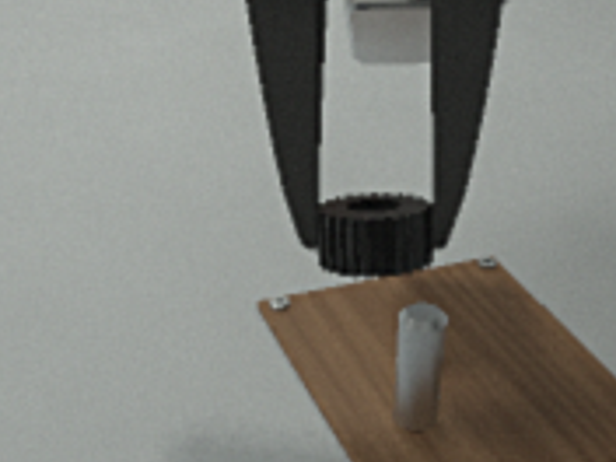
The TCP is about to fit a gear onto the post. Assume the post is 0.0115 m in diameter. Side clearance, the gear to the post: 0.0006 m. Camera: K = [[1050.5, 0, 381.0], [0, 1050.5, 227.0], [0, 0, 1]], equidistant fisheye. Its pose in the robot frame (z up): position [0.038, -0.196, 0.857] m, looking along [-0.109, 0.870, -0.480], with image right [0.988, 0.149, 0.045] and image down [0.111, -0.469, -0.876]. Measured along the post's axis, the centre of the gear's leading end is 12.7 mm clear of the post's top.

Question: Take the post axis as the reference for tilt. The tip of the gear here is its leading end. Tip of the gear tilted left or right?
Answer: Right
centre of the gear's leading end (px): (375, 261)
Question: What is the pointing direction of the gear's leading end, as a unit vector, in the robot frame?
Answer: [0.11, -0.23, -0.97]
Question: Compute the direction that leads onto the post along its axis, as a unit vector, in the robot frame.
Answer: [0.00, 0.00, -1.00]
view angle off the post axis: 57°
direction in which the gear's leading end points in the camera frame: [0.03, 0.97, 0.25]
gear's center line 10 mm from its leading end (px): (374, 219)
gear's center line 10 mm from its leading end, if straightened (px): (377, 223)
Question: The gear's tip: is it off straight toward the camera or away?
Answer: Toward, by 14°.
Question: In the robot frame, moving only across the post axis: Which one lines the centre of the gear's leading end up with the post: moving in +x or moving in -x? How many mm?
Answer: +x, 11.9 mm
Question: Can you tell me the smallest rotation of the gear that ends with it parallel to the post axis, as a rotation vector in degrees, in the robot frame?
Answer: [13, 6, 0]
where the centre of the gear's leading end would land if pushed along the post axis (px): (373, 308)
